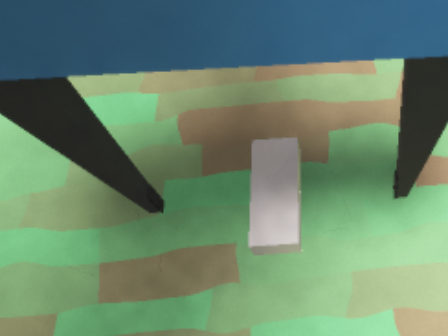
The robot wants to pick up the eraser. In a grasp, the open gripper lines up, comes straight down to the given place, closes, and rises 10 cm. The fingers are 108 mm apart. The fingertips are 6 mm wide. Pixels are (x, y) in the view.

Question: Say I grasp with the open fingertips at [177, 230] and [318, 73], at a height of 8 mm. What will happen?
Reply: A finger catches its edge, and pushes it aside.
